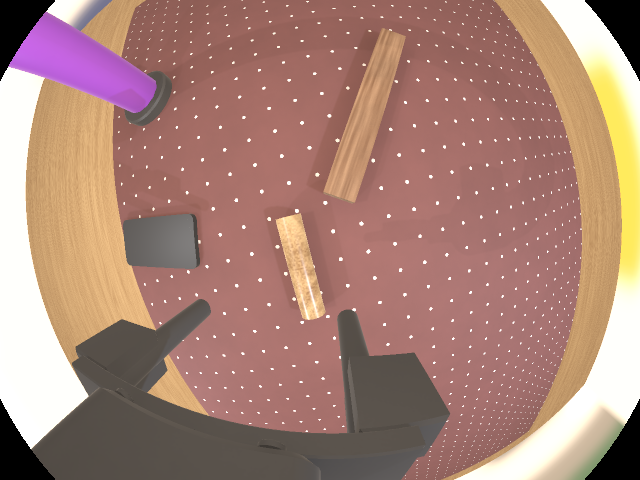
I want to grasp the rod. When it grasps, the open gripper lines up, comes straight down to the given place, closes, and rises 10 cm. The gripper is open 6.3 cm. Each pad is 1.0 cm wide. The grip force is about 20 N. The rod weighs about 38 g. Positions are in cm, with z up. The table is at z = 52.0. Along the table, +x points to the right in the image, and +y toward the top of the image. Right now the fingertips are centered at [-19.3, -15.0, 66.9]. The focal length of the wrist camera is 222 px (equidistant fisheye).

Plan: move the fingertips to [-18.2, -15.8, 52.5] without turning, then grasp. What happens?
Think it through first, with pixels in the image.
Open fingertips: [282, 262] and [340, 264]
Their height above the table: 0.5 cm
Way in: clear.
The fingers overlap it by 2.2 cm from their tips.
Width at the pads: 2.7 cm
Once gripped, the pads press on it about 10° from head-on.
Weight: about 38 g
Center of mass: [301, 267], 0.3 cm horizontally from the middle of where it's gripped
The pads can hold that.
Answer: It's held firmly, and lifts cleanly.

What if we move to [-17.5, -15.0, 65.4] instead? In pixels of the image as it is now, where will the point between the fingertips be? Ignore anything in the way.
[309, 305]

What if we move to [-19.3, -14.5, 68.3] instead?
[261, 319]

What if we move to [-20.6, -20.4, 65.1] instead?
[264, 373]

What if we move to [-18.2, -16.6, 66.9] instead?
[293, 343]

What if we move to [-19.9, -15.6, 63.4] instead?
[273, 299]

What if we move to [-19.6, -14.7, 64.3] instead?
[275, 290]

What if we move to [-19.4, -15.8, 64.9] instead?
[277, 312]

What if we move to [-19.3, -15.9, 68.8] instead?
[261, 354]
